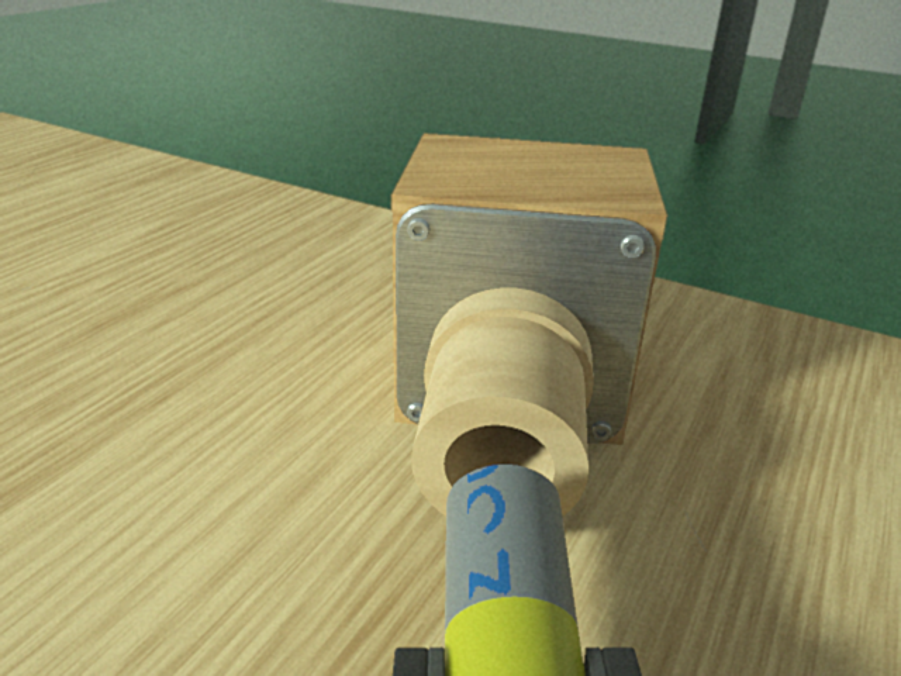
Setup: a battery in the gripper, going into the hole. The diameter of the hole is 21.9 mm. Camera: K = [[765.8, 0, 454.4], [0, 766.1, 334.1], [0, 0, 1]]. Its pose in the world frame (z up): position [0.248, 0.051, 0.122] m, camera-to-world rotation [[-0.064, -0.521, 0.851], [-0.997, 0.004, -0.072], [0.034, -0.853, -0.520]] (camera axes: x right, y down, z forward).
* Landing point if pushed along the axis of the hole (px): (506,466)
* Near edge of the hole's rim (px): (502,425)
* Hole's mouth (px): (498,468)
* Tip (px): (502,502)
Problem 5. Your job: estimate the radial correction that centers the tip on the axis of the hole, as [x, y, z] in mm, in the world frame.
[0.3, 1.4, -0.8]
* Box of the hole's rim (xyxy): [444, 424, 554, 510]
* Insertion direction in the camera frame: [0.12, -0.51, 0.85]
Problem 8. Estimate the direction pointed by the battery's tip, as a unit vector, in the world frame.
[0.99, -0.06, 0.09]
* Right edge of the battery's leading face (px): (559,504)
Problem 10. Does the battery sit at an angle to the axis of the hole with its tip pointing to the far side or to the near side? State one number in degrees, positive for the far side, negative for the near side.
-5
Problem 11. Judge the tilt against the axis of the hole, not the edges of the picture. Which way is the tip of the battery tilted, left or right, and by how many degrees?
Left, 7 degrees
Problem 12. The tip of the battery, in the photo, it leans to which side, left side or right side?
left
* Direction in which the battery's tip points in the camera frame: [0.00, -0.60, 0.80]
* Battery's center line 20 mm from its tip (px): (509,596)
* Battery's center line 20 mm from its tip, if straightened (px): (495,588)
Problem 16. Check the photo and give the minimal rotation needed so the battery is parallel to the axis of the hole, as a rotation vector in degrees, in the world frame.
[1, 5, -7]
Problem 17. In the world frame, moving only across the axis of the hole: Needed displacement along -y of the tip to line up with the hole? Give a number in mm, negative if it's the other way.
-1.4
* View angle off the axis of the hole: 41°
